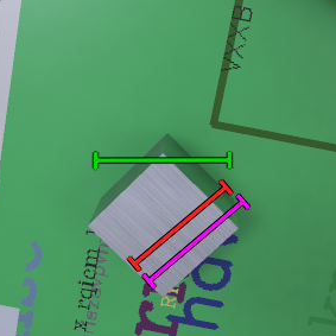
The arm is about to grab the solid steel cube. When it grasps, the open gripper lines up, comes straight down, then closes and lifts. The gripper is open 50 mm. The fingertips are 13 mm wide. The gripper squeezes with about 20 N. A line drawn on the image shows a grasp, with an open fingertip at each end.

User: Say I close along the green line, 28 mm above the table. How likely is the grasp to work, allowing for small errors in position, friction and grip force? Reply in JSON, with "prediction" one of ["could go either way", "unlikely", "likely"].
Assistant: {"prediction": "unlikely"}
